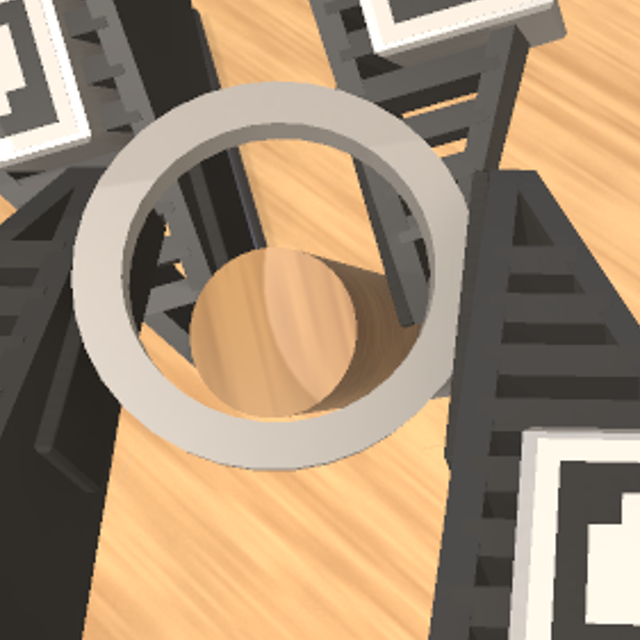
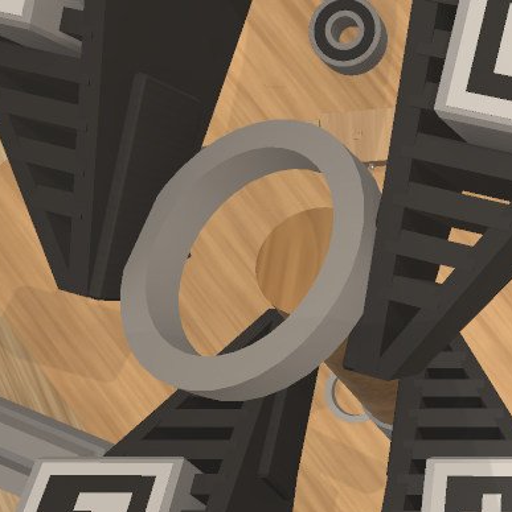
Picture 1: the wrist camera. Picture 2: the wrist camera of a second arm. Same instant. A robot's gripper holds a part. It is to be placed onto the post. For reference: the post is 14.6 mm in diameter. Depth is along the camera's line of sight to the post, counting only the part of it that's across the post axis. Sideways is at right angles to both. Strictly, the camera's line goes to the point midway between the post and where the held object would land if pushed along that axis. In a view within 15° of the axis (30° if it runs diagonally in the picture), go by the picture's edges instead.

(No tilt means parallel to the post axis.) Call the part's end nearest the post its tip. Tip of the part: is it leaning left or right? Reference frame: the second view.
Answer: Right.

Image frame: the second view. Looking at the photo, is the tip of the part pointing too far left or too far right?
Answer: It's pointing too far right.

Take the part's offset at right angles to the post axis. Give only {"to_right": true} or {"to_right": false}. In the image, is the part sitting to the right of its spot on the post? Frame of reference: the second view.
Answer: {"to_right": false}
